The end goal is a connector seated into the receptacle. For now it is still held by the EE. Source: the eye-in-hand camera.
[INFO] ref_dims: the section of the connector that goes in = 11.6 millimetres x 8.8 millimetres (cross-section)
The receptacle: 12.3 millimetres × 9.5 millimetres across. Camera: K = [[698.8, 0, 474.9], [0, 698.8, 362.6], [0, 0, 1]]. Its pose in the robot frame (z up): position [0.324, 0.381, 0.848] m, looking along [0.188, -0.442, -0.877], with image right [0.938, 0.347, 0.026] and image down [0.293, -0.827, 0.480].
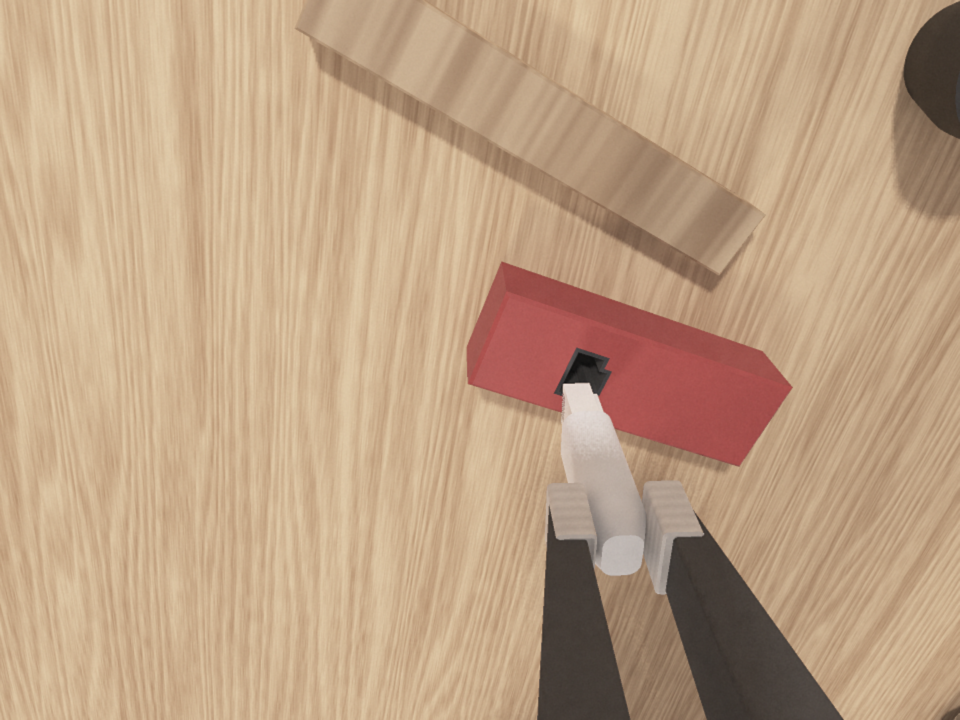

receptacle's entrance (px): (581, 376)
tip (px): (574, 402)
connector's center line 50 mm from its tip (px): (618, 542)
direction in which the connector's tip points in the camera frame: [-0.05, -0.50, 0.86]
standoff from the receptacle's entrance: 2.3 mm
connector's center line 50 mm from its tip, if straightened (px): (613, 537)
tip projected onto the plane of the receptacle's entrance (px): (573, 397)
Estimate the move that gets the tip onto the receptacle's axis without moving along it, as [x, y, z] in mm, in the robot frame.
[-0.7, 6.6, 0.0]
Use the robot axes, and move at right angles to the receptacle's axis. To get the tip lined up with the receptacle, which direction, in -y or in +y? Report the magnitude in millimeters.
+y, 6.6 mm
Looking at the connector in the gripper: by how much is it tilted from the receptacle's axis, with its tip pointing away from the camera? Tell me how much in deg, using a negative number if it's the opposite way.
-1.7
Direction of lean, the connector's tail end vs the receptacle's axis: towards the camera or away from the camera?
away
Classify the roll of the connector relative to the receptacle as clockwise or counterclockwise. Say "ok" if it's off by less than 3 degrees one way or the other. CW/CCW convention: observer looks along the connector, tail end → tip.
counterclockwise
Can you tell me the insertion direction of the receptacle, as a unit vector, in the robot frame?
[0.00, 0.00, -1.00]
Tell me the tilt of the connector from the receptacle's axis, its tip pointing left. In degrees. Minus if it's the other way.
0.7
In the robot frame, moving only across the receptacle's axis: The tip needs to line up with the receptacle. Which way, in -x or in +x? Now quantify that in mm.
-x, 0.7 mm
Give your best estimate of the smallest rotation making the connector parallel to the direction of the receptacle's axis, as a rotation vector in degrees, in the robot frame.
[-1, -2, 0]
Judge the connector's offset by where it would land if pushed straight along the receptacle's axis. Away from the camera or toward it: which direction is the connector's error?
Away from the camera.
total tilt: 1.9 degrees
